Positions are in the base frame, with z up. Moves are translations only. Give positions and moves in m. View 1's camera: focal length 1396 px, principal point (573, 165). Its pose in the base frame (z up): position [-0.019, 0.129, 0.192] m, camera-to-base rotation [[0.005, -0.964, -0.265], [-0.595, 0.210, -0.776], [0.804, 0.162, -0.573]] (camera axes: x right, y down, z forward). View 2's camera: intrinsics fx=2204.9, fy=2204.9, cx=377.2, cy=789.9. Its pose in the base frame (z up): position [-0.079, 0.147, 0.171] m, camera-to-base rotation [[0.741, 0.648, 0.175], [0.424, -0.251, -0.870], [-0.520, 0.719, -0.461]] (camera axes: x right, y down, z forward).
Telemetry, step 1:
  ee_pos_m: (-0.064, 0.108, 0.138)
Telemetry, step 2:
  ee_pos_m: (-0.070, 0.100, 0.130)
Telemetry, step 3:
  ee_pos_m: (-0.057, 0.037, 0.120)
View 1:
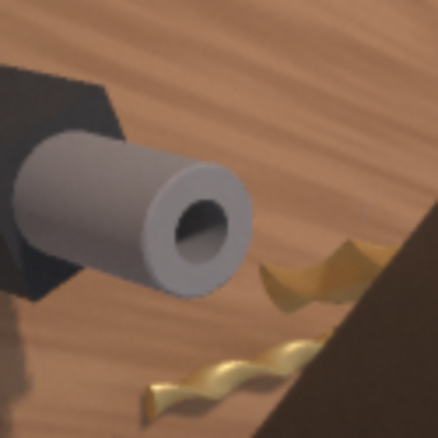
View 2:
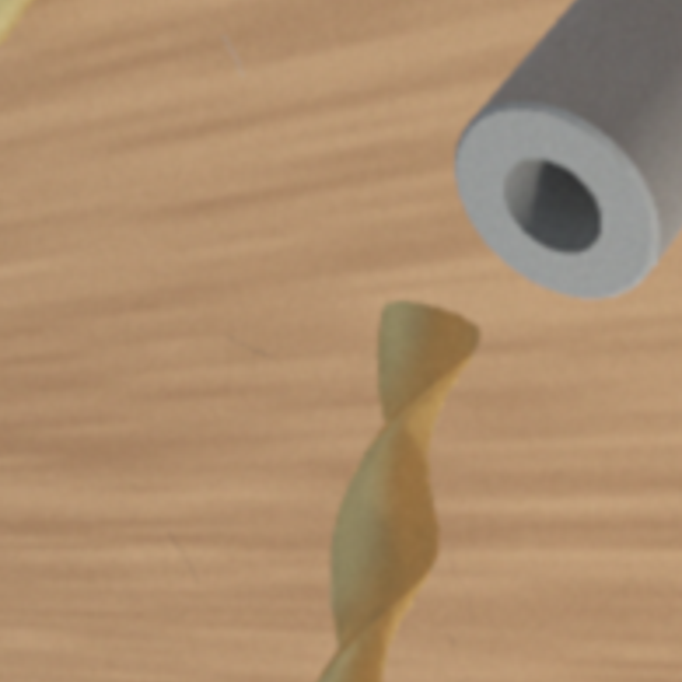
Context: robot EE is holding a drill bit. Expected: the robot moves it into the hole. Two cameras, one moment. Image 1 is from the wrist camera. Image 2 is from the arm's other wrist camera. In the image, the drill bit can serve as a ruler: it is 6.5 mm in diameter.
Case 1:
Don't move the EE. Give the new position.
(-0.057, 0.037, 0.120)

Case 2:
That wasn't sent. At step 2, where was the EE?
(-0.070, 0.100, 0.130)

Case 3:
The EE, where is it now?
(-0.057, 0.037, 0.120)
